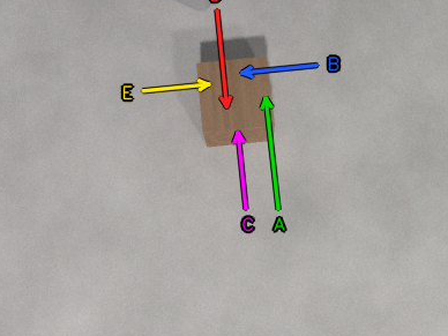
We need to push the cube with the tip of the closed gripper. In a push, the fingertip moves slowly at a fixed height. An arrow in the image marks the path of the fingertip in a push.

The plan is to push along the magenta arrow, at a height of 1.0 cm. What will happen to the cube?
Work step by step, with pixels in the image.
The push goes from (245, 208) to (238, 132).
In the image, it goes mostly up.
The center of mass is at (236, 103).
The push's line passes through the center of mass.
Pushing up, through the center of mass, slides it with almost no turn.
Answer: It slides along with almost no turn.
